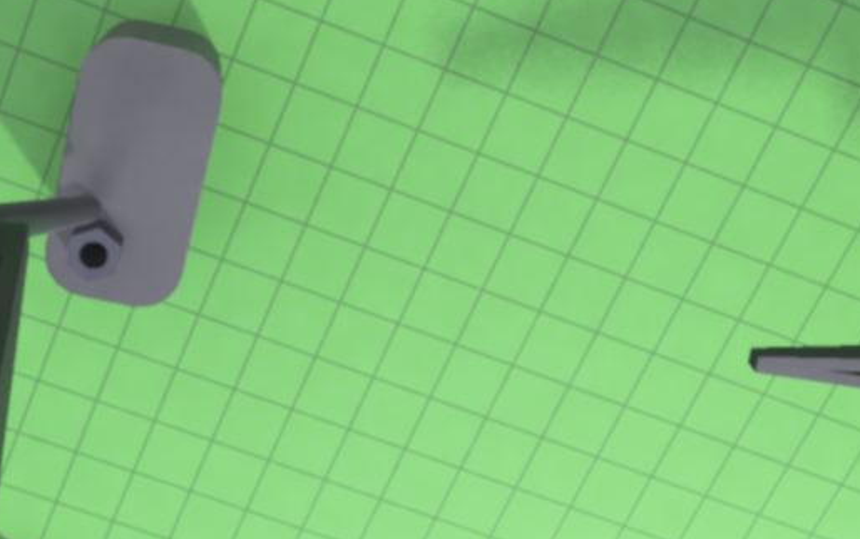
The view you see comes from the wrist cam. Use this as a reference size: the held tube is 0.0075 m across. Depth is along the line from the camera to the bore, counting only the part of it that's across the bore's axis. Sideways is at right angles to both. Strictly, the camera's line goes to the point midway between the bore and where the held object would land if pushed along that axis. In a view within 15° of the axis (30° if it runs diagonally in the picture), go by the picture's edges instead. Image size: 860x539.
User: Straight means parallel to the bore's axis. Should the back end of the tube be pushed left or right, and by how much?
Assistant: Right, 9.9°
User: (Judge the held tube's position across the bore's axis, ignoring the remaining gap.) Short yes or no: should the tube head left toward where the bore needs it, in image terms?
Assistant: No
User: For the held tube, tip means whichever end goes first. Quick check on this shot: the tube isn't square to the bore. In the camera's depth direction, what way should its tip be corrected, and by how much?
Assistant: Toward the camera, 15.5°
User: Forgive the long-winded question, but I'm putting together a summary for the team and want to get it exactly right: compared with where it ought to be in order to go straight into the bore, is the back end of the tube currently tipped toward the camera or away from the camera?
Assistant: Toward
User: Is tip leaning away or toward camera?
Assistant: away
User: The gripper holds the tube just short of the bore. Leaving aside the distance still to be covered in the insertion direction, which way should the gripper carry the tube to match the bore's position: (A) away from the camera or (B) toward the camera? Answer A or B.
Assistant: A
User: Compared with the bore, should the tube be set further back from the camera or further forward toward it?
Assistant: Further back
